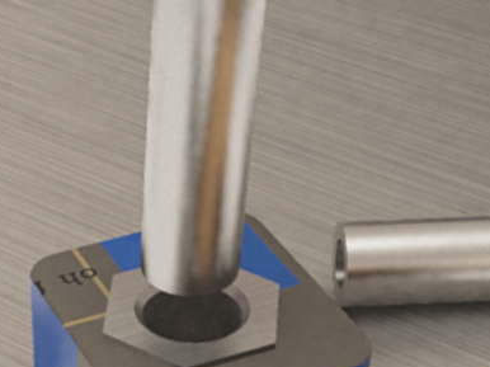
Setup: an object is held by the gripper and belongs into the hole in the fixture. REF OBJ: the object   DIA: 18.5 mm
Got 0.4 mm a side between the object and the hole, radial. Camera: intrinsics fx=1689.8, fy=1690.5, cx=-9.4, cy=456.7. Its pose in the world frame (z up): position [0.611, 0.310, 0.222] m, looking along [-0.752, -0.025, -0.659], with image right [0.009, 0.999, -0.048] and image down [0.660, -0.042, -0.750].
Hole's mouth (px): (192, 307)
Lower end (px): (189, 266)
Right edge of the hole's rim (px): (242, 309)
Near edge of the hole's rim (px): (191, 338)
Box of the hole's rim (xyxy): [141, 278, 242, 338]
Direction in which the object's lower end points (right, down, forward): [0.02, 0.73, 0.68]
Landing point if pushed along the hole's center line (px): (188, 311)
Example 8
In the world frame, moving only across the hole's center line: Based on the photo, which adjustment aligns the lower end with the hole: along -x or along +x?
-x
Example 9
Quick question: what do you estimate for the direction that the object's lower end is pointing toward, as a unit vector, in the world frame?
[-0.03, -0.03, -1.00]
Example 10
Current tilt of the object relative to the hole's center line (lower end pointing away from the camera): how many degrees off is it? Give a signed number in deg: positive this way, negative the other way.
1
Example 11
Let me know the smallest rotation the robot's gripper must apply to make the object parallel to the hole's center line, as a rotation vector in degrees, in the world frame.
[2, -1, 0]
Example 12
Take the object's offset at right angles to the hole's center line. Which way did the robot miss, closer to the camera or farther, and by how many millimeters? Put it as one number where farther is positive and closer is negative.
-1 mm
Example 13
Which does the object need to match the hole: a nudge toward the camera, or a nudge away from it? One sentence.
It needs a nudge away from the camera.
